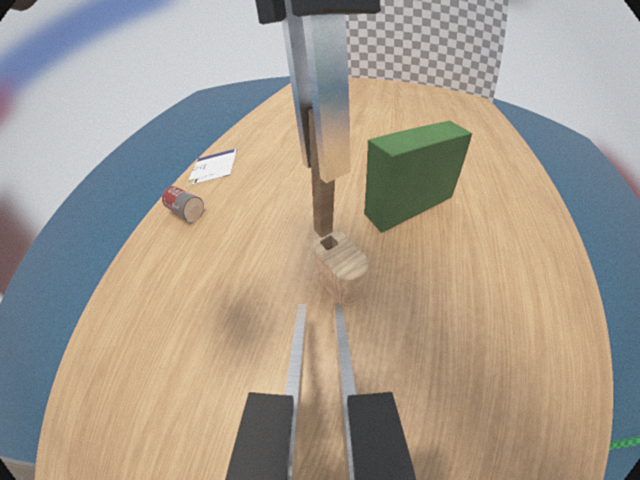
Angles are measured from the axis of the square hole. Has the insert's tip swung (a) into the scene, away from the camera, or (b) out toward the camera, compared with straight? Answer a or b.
a

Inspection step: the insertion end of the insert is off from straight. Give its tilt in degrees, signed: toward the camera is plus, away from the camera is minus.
-3°

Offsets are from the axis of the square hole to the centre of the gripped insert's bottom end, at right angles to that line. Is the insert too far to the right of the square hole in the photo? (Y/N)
N

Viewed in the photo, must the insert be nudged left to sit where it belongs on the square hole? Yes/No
No

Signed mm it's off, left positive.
2.7 mm

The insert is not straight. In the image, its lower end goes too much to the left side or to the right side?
left

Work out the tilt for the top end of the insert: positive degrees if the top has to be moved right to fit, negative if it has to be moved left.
-4°
